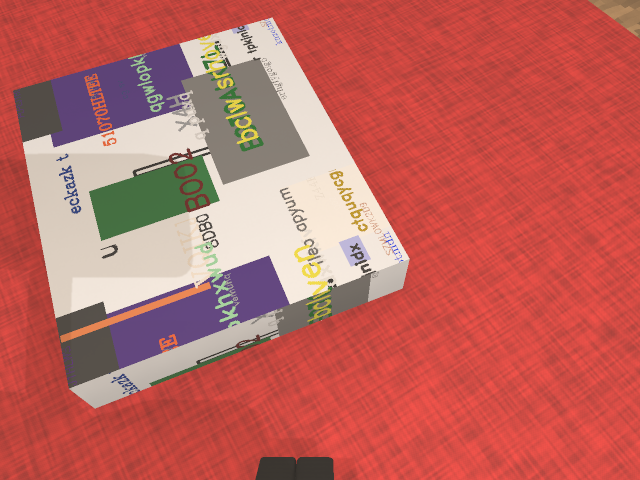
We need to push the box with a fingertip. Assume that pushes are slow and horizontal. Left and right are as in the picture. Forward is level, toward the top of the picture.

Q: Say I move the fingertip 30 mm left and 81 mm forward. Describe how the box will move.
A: It slides along with almost no turn.
